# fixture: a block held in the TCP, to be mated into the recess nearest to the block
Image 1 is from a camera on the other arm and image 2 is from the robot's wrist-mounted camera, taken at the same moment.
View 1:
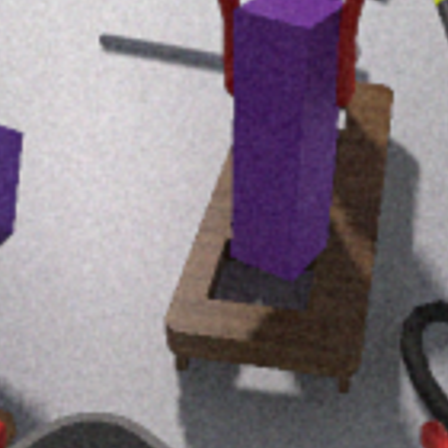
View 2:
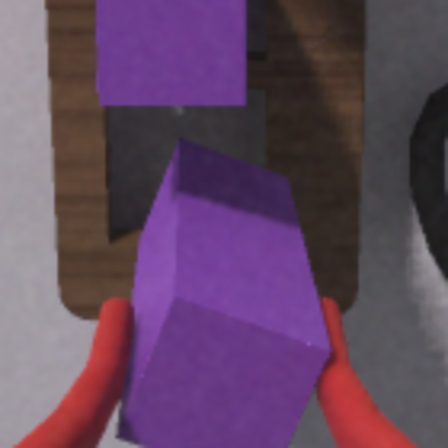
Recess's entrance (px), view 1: (264, 272)
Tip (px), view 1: (279, 250)
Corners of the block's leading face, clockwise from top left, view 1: (230, 256), (267, 222), (326, 245), (291, 282)
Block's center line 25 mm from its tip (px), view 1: (284, 163)
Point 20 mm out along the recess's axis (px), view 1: (264, 207)
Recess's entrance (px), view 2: (186, 168)
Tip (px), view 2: (213, 208)
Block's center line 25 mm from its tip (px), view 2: (215, 266)
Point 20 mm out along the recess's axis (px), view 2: (182, 208)
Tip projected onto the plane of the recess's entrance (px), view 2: (213, 189)
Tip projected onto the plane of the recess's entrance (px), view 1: (278, 282)
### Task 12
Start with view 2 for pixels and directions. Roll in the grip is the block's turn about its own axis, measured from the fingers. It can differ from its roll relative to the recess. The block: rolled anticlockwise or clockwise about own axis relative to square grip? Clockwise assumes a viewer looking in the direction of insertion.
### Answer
Clockwise
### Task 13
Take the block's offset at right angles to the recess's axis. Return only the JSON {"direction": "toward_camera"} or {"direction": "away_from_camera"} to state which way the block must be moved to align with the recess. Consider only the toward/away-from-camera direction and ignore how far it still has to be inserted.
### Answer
{"direction": "toward_camera"}
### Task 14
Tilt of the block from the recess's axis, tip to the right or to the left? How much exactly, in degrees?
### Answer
1° left
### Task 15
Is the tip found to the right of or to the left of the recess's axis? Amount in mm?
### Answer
4 mm right
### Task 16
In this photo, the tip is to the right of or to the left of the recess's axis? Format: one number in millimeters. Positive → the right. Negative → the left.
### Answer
4
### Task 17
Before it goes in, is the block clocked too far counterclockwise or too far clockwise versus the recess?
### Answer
clockwise
